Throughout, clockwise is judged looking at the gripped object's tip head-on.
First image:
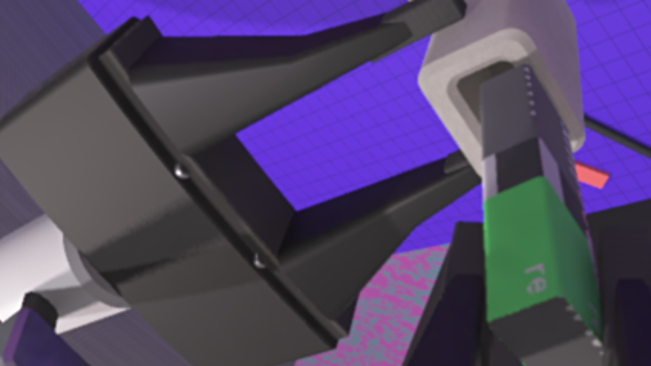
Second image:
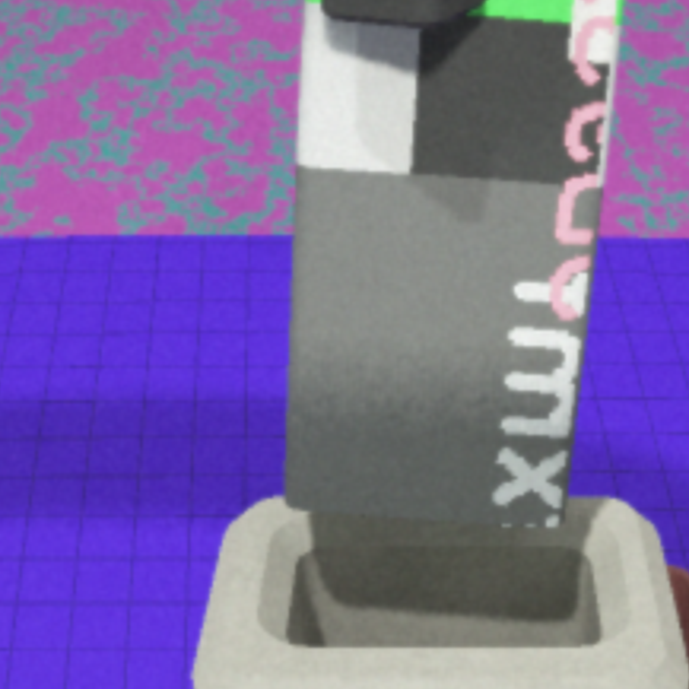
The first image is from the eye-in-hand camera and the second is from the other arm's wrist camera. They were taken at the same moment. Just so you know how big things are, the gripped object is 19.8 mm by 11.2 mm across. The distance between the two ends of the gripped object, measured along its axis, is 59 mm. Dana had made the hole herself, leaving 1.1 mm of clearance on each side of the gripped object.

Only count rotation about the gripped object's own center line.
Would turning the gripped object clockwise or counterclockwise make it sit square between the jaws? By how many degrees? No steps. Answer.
Counterclockwise, 27 deg
